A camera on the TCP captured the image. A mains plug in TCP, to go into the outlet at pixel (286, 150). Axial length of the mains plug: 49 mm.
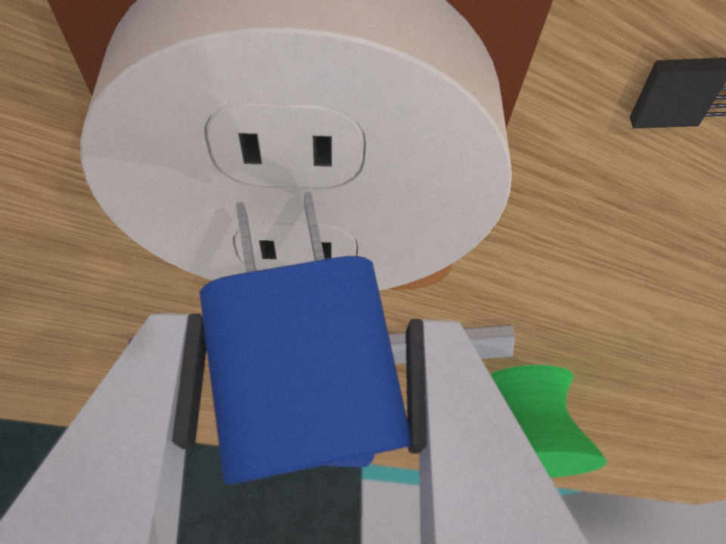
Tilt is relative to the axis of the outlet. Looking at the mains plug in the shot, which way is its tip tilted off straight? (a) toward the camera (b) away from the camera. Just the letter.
a
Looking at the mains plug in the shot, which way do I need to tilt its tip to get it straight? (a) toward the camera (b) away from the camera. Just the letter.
b
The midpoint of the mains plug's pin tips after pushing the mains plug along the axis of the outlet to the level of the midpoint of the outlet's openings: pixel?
[275, 190]
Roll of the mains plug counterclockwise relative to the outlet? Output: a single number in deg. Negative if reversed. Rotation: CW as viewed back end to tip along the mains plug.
0
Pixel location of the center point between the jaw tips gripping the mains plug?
[307, 322]
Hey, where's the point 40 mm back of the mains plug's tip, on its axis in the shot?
[311, 412]
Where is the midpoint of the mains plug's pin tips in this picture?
[274, 203]
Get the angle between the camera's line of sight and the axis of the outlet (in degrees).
49 deg
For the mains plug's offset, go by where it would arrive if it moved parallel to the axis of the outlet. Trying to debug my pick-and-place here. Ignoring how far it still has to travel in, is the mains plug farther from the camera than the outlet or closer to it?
Farther
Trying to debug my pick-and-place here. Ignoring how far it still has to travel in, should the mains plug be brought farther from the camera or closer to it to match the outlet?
Closer
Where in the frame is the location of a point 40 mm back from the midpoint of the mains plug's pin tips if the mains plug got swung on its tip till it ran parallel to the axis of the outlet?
[255, 408]
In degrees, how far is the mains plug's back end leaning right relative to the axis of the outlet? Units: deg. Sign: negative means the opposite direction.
14
